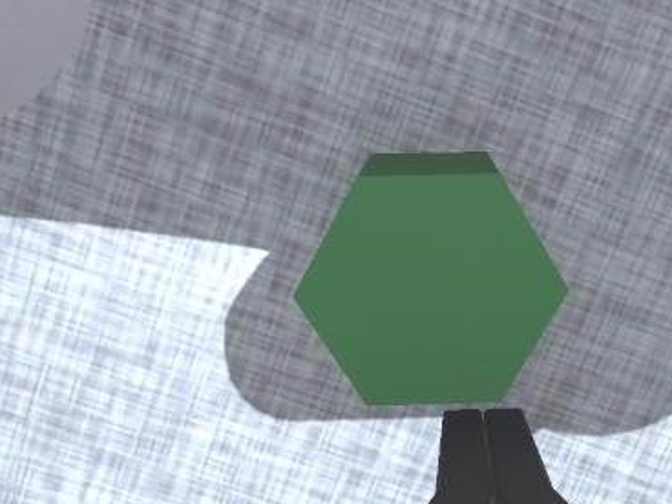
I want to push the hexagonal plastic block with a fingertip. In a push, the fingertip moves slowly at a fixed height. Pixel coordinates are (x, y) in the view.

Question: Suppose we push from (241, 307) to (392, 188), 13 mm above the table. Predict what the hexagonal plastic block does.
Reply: It slides, and turns clockwise by about 50° (seen from above).
